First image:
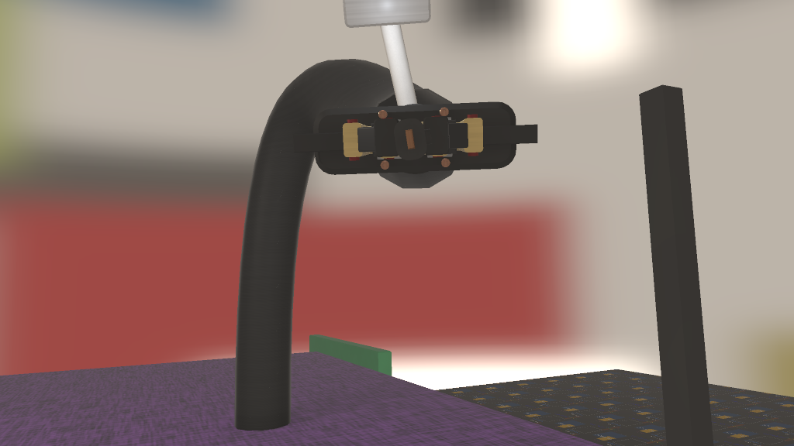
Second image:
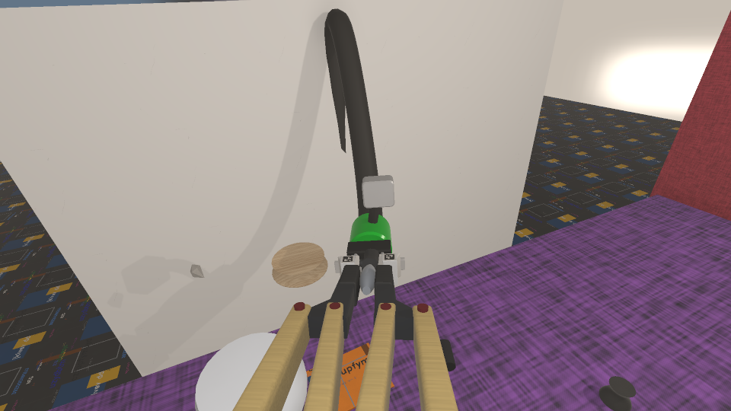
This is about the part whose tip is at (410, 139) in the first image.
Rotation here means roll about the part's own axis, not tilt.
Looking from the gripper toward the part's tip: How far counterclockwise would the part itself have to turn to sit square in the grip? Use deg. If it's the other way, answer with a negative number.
+6
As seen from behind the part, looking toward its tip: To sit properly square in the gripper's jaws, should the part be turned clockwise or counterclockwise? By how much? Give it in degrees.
6 degrees counterclockwise
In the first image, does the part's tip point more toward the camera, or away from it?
toward
